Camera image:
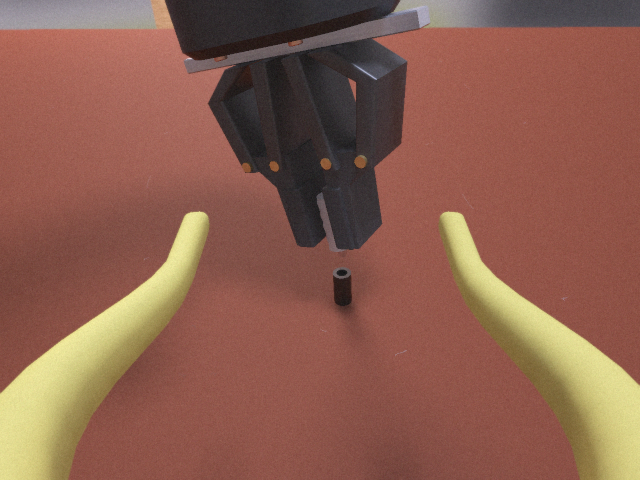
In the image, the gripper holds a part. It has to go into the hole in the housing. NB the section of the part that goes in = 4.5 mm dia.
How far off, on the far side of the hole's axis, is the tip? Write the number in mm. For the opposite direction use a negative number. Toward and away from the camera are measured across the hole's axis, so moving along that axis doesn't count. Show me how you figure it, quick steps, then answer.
Tip at [343, 256], hole at [341, 272]
Gap along the axis ≈ 12.1 mm
Pushed straight in, it lands at [344, 277]
Its miss has a component of 4.6 px to the near side
Scale that way ≈ 1.32 px/mm
Offset = 4.6 / 1.32 = 3.5 mm
So: -3.5
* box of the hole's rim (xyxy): [336, 269, 347, 276]
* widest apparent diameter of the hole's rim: 11 px
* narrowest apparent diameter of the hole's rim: 7 px
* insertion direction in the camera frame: [0.05, 0.82, 0.56]
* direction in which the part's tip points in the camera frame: [0.24, 0.88, 0.42]
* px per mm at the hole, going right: 2.1
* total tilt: 14°
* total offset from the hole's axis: 3.7 mm
